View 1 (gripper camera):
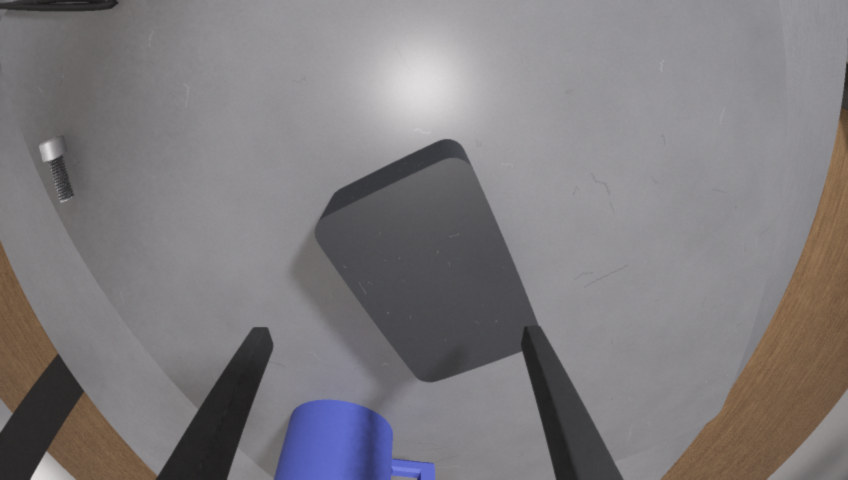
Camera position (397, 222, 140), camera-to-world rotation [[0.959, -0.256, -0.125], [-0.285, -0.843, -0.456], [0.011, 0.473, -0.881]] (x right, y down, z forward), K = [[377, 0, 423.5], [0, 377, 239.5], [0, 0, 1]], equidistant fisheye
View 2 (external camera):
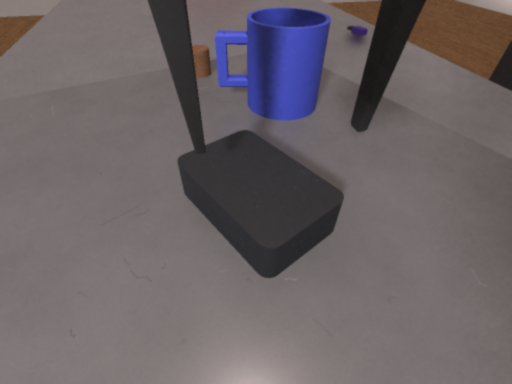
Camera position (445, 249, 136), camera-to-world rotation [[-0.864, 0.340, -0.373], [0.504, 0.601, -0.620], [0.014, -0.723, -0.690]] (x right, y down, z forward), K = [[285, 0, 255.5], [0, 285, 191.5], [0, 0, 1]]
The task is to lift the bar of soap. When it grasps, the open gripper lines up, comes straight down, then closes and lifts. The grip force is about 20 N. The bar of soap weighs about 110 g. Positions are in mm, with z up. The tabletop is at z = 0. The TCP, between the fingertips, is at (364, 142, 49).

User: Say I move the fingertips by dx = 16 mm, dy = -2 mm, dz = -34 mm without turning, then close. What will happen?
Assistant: It's held firmly, and lifts cleanly.

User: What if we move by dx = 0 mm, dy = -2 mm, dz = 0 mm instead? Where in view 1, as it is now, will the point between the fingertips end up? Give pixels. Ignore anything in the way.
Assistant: (396, 344)

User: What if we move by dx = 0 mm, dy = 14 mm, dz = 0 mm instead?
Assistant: (378, 307)
